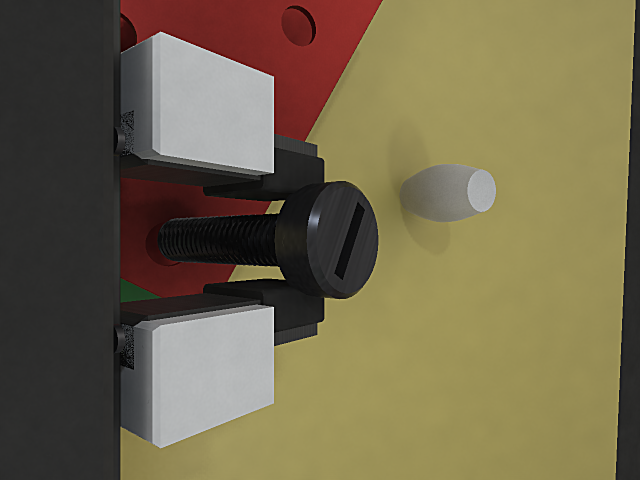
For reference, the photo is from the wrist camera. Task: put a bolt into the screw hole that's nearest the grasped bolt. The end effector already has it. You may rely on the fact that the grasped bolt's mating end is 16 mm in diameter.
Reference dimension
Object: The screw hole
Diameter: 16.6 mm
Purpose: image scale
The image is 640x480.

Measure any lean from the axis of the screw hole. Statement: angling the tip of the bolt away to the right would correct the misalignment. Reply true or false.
true
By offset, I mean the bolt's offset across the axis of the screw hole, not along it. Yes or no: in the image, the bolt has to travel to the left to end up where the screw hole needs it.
Yes
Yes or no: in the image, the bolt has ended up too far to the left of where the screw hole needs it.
No
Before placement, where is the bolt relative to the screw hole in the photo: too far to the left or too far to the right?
It's too far to the right.
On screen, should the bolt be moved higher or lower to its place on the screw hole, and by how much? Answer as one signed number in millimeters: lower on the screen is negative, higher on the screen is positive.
-1.5 mm
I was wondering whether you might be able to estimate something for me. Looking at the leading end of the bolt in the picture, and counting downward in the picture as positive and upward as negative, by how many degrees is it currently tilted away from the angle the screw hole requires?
+1.8°
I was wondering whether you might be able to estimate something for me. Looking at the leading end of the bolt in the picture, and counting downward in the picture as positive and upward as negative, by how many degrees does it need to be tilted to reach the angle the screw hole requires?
-1.8°
